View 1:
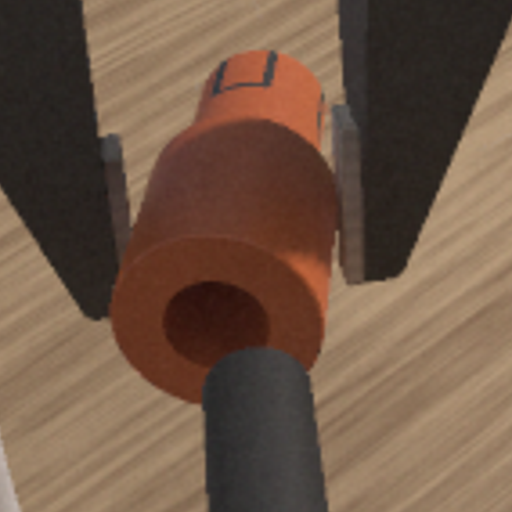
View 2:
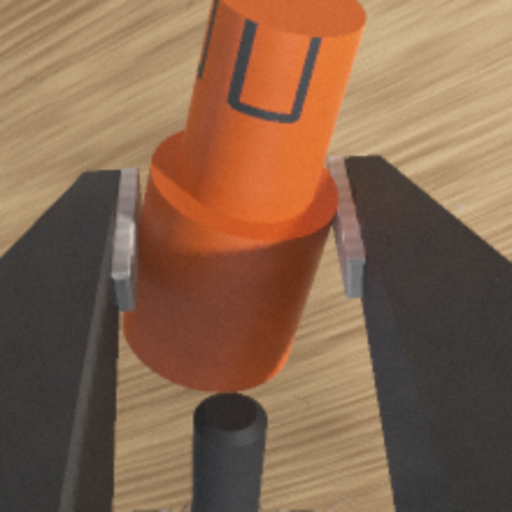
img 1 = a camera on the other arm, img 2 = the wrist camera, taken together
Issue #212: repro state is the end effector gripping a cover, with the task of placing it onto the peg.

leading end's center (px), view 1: (216, 326)
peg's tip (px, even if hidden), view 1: (256, 381)
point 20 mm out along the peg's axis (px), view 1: (245, 261)
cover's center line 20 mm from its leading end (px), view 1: (239, 218)
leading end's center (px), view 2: (206, 330)
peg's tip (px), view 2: (230, 411)
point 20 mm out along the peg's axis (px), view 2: (237, 301)
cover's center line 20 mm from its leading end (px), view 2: (238, 206)
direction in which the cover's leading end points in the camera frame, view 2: [-0.21, 0.86, 0.47]
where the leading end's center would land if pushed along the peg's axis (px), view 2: (204, 397)
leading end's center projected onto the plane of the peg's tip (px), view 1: (220, 406)
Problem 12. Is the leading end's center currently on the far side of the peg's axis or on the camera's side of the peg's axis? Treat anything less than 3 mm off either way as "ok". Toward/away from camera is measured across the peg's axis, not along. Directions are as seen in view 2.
ok
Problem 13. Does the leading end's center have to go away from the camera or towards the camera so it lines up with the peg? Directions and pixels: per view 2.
towards
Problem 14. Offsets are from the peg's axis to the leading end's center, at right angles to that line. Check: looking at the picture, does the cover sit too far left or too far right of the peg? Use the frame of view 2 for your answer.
Too far left
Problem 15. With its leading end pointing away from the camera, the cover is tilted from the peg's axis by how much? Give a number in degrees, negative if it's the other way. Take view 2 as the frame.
-0.3
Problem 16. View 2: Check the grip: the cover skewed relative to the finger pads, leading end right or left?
left
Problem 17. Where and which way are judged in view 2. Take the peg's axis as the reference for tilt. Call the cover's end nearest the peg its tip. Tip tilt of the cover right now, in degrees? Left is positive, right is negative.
+9.0°
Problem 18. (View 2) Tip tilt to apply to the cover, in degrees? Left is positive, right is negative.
-9.0°
